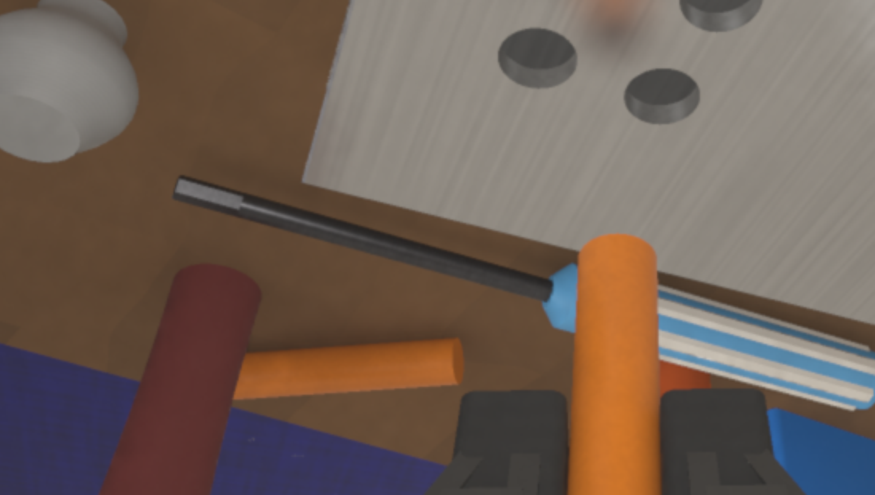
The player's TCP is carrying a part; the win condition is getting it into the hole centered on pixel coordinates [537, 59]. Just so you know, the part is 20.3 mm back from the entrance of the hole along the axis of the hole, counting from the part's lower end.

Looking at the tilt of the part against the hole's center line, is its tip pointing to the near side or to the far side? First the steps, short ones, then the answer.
Tip at [617, 259]
20 mm back along its center line: [615, 406]
If it were straight, that would be at [618, 410]
The difference has a component of 4.4 px to the near side
At about 4.89 px/mm, that's 4.4 / 4.89 = 0.9 mm
Its tail end leans asin(0.9 / 20) = 3° that way, so its tip points to the far side
Final answer: far side
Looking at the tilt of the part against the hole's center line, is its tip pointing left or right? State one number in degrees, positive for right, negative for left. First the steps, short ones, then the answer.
Tip at [617, 259]
20 mm back along its center line: [615, 406]
If it were straight, that would be at [618, 410]
The difference has a component of 3.4 px left
At about 9.58 px/mm, that's 3.4 / 9.58 = 0.4 mm
Its tail end leans asin(0.4 / 20) = 1° that way, so its tip points right
Final answer: +1
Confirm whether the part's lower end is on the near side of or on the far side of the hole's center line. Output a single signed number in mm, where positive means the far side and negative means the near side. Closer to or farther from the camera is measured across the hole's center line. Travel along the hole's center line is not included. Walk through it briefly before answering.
Tip at [617, 259], hole at [537, 59]
Gap along the axis ≈ 20.3 mm
Pushed straight in, it lands at [616, 136]
Its miss has a component of 74.5 px to the far side
Scale that way ≈ 5.87 px/mm
Offset = 74.5 / 5.87 = 12.7 mm
Final answer: +12.7
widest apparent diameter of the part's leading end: 79 px
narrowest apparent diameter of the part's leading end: 51 px
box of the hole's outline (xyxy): [497, 27, 577, 88]
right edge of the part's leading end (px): [656, 261]
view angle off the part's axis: 49°
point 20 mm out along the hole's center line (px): [529, 182]
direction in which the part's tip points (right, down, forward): [0.00, -0.73, 0.68]
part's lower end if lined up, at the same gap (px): [529, 184]
